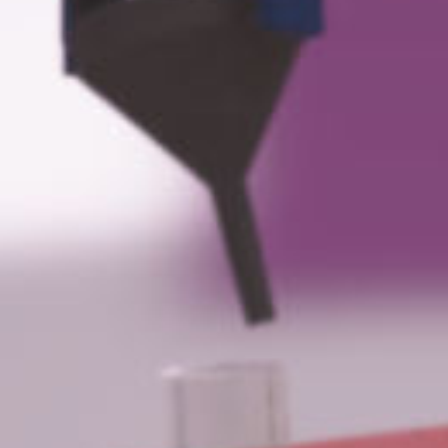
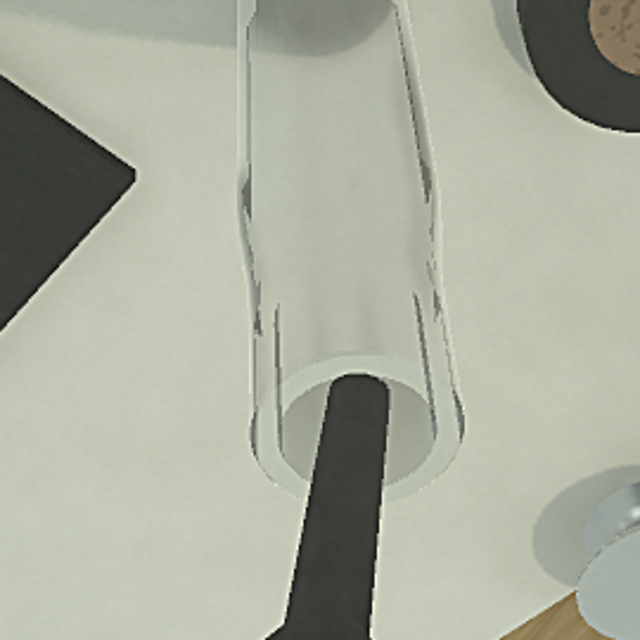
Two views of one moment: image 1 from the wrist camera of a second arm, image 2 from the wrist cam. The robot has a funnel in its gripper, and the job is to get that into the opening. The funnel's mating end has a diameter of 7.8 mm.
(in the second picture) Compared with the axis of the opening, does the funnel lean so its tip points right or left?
Right
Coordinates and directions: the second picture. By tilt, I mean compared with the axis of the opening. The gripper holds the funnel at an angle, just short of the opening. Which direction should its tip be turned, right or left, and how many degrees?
Left, 10 degrees
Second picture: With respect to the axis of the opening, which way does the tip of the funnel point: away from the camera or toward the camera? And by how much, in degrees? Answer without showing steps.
Toward, 6 degrees
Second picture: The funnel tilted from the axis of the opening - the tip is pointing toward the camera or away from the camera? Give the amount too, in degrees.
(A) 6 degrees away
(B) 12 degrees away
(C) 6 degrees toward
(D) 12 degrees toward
C
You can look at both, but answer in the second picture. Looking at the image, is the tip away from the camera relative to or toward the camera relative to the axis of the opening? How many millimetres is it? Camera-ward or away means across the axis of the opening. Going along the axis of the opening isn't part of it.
Toward, 13 mm
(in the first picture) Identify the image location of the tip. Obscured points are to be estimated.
x=262, y=323
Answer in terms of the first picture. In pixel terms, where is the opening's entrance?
x=223, y=368
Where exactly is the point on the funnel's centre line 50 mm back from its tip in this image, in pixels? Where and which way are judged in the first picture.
x=202, y=85
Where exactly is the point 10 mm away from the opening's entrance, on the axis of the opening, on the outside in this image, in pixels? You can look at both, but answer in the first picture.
x=220, y=316
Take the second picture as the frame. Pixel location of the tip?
x=359, y=394
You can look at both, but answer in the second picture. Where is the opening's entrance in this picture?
x=357, y=435
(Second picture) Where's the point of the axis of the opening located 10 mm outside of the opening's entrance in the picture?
x=362, y=499
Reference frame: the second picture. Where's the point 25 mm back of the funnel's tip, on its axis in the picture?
x=331, y=598
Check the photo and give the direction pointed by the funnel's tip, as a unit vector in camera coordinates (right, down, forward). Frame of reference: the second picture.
[0.15, -0.81, 0.56]
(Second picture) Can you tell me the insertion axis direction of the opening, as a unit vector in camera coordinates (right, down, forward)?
[0.00, -0.75, 0.66]
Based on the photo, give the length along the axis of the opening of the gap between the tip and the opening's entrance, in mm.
8 mm
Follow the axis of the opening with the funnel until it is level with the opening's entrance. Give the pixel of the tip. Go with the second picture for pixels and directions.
x=355, y=345
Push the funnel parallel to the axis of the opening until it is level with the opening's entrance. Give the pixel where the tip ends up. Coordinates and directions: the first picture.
x=263, y=361
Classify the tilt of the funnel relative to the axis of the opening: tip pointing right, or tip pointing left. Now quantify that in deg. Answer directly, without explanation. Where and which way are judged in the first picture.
Right, 11 degrees
